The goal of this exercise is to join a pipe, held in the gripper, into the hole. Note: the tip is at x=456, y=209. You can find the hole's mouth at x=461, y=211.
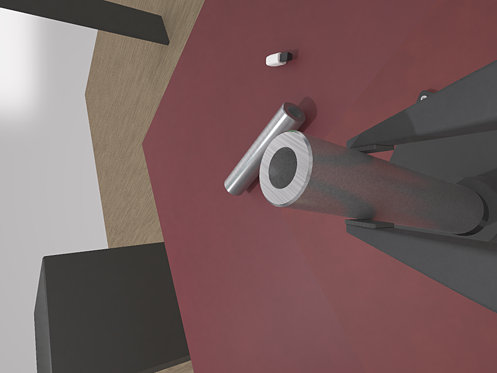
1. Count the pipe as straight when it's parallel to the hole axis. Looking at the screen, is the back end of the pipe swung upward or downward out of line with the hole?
upward

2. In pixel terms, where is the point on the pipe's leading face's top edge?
x=452, y=186

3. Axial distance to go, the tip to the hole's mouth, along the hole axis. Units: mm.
3.6 mm

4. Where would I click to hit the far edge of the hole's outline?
x=437, y=215

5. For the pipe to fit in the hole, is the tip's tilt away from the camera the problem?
Yes

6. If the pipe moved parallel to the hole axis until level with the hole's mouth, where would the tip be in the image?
x=459, y=209

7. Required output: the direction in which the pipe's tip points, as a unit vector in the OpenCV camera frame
[0.81, 0.15, 0.57]

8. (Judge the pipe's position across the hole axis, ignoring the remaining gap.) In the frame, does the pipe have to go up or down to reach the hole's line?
It has to go down in the frame.

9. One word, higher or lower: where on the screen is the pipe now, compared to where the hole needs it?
higher

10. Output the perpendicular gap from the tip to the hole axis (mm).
1.8 mm
